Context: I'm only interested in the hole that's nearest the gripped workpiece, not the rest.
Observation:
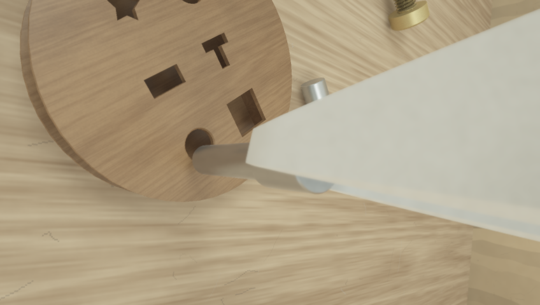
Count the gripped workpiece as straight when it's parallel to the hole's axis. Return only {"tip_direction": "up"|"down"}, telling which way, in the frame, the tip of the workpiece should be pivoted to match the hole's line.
{"tip_direction": "up"}

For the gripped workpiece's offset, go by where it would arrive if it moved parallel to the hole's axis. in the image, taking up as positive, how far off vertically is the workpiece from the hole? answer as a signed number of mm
-8 mm

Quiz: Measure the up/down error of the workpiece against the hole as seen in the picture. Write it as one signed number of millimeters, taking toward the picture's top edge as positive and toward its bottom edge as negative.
-8 mm

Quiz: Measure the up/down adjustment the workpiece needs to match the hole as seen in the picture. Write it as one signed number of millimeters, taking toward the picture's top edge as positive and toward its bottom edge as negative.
+8 mm

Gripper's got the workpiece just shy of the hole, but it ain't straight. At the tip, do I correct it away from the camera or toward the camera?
Toward
